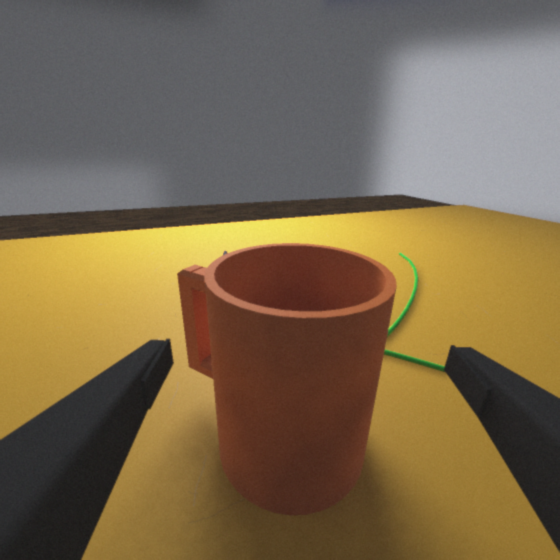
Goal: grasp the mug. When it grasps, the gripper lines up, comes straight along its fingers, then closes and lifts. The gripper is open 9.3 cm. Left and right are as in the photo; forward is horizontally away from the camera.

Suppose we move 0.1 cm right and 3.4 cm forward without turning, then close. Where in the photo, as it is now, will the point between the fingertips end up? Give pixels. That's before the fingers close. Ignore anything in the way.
(305, 305)

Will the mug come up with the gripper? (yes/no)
yes
